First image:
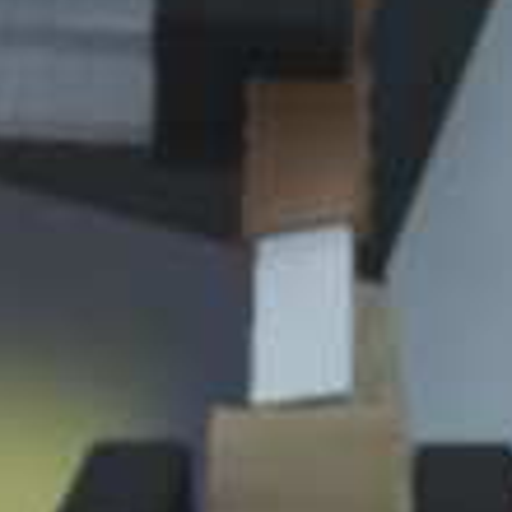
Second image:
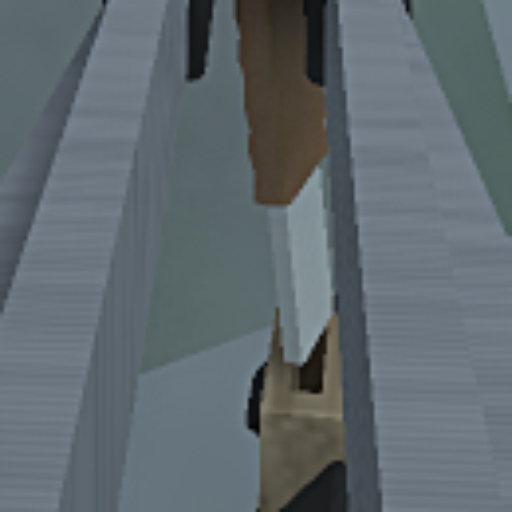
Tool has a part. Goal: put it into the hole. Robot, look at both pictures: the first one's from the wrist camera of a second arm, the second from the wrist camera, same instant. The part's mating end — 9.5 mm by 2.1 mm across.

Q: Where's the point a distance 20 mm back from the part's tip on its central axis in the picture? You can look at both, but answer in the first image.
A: (305, 233)

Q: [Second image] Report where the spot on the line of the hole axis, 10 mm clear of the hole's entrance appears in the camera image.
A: (310, 274)

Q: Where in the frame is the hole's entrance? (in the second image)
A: (309, 357)

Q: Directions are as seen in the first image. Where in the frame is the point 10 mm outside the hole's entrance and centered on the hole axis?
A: (304, 332)

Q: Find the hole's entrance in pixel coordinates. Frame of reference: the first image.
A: (303, 428)

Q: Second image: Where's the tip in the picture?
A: (309, 336)

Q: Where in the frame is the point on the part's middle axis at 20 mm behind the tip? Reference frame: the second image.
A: (292, 166)

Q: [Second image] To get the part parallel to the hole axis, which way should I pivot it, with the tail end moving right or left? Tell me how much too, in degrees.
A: 6 deg right

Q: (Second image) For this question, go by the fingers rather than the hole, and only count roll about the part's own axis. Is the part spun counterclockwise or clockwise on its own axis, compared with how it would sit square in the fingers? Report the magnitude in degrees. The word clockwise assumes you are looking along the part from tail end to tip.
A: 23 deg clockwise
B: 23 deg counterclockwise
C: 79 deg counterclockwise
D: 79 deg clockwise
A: A

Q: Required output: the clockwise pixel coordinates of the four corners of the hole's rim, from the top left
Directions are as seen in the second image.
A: (298, 323), (328, 326), (321, 394), (289, 390)

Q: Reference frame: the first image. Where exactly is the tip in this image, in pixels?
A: (303, 403)

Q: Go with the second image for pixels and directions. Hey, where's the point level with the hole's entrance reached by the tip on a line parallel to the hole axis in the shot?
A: (309, 357)

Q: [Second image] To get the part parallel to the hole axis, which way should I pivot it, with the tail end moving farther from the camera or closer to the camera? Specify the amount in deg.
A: 1 deg closer

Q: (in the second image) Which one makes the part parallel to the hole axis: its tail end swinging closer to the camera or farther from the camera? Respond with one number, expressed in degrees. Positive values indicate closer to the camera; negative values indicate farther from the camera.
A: 1

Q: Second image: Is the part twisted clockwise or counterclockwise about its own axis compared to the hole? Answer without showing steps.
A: clockwise

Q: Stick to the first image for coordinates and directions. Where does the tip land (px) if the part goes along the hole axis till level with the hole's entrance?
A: (303, 428)

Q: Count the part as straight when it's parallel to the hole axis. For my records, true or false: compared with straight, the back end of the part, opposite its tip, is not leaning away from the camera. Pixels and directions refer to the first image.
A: False

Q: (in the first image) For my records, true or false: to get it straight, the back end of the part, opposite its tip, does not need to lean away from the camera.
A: True
